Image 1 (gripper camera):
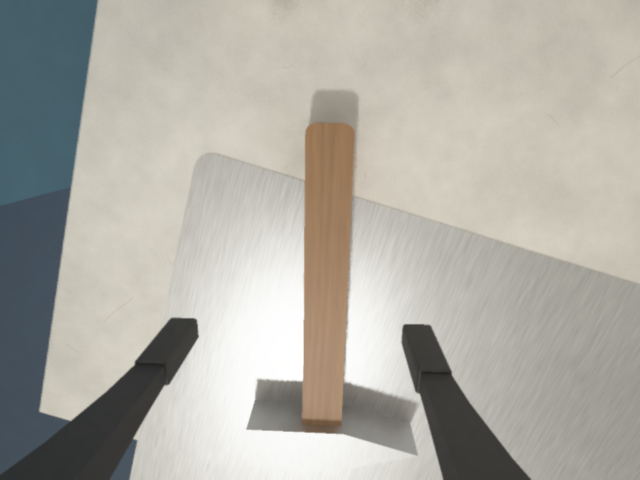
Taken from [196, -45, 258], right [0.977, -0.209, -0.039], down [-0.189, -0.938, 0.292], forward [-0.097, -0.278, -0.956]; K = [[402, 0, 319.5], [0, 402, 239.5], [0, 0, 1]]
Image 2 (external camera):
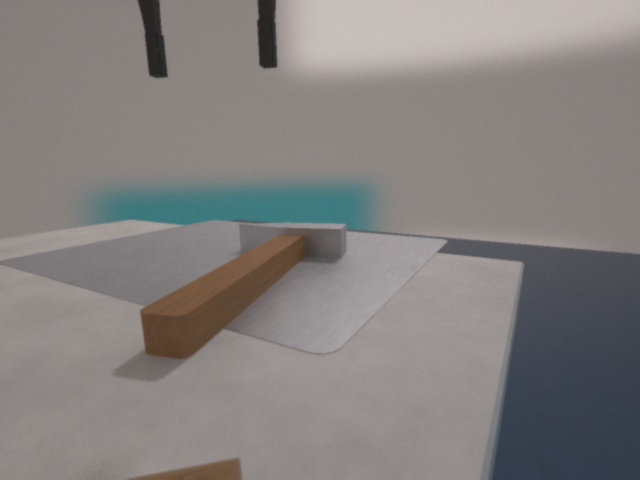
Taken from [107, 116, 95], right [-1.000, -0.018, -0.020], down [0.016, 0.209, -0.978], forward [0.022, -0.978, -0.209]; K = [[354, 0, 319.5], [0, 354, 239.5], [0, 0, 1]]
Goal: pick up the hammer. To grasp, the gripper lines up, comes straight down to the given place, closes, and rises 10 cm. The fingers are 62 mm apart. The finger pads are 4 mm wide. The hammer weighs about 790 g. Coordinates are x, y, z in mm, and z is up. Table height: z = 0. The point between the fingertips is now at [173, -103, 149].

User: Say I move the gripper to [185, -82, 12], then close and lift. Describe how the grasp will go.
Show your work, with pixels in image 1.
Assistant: Open fingertips: [279, 183] and [381, 184]
Their height above the table: 12 mm
Way in: clear.
The fingers overlap it by 11 mm from their tips.
Width at the pads: 27 mm
Once gripped, the pads press on it head-on.
Weight: about 790 g
Center of mass: [316, 420], 174 mm horizontally from the middle of where it's gripped
That's more twist than the pads can resist.
Answer: It swings in the fingers, since they grip too far from its center of mass.

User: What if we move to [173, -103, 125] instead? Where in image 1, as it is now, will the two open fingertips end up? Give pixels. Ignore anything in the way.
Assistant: [219, 295] and [391, 299]

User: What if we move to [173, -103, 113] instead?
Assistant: [228, 282] and [387, 286]

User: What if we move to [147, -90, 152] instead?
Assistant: [97, 307] and [306, 312]

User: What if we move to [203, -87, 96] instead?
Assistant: [297, 217] and [448, 220]
